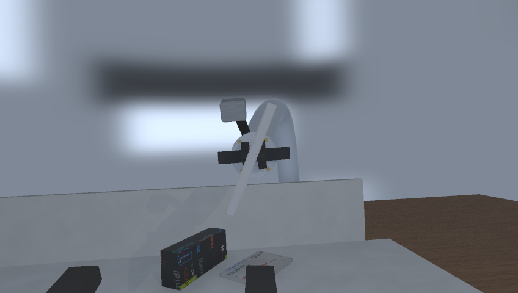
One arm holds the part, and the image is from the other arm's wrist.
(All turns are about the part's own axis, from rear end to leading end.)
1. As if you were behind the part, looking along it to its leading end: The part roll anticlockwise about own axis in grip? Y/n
yes
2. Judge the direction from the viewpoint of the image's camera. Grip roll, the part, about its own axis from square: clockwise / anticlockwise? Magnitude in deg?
clockwise, 25°
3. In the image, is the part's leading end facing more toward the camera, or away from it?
toward
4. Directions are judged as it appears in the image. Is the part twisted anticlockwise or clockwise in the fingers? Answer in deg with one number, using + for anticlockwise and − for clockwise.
-25
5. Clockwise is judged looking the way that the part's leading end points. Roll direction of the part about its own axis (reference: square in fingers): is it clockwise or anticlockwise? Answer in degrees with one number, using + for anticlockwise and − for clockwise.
25
